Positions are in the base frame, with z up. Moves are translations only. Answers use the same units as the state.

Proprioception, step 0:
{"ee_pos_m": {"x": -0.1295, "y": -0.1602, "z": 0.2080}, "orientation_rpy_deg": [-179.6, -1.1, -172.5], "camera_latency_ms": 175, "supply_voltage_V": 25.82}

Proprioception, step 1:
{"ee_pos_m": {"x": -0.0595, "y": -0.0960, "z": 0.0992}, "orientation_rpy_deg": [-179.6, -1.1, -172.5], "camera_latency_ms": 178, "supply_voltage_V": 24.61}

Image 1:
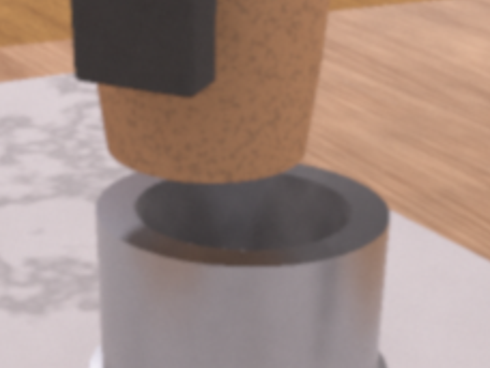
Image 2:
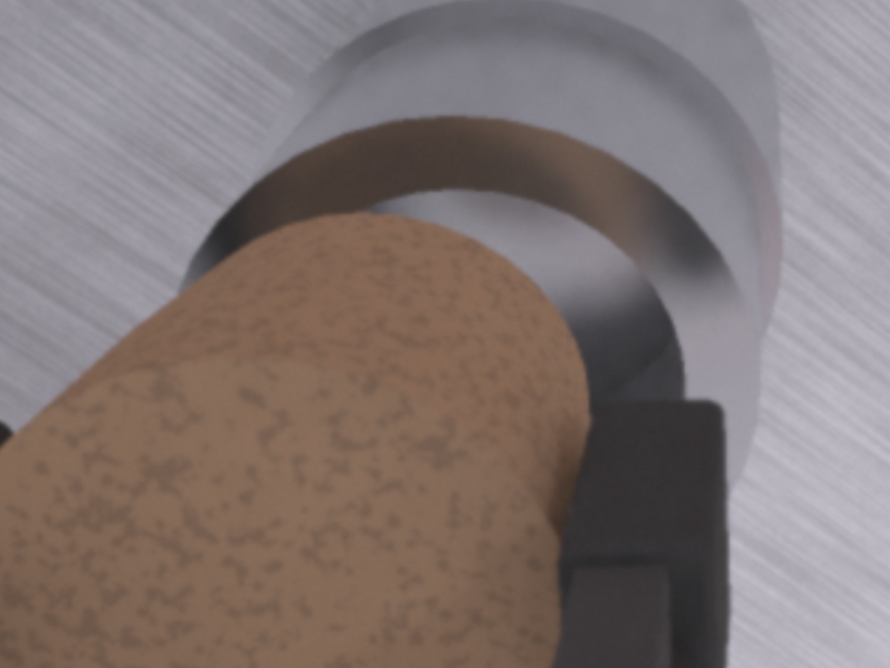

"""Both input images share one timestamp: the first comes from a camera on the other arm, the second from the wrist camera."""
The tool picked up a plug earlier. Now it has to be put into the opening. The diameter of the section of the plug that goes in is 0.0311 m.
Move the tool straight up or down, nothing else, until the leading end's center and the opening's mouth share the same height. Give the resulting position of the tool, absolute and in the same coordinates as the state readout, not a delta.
{"x": -0.0595, "y": -0.0960, "z": 0.0894}

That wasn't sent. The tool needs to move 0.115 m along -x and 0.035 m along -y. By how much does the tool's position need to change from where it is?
{"x": -0.1150, "y": -0.0350, "z": 0.0000}

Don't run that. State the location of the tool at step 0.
{"x": -0.1295, "y": -0.1602, "z": 0.2080}
